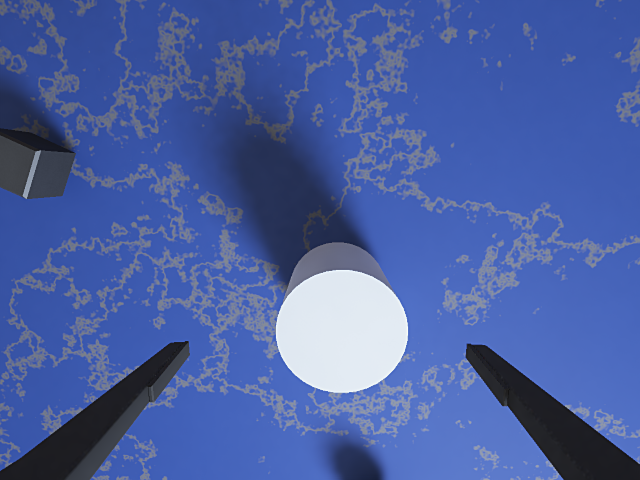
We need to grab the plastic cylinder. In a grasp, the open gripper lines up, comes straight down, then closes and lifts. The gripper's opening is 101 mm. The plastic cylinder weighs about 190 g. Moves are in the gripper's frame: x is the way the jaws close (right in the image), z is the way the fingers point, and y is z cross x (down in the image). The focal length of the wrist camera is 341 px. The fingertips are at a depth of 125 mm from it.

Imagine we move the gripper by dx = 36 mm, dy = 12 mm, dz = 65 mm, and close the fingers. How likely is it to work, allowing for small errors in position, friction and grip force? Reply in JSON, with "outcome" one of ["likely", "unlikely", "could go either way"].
{"outcome": "unlikely"}

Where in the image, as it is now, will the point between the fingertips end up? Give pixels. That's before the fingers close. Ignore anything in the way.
[390, 310]

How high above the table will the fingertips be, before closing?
38 mm

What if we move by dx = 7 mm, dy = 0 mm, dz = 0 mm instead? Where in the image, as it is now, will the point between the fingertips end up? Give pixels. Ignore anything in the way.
[346, 349]

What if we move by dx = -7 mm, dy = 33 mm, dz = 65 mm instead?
[314, 345]
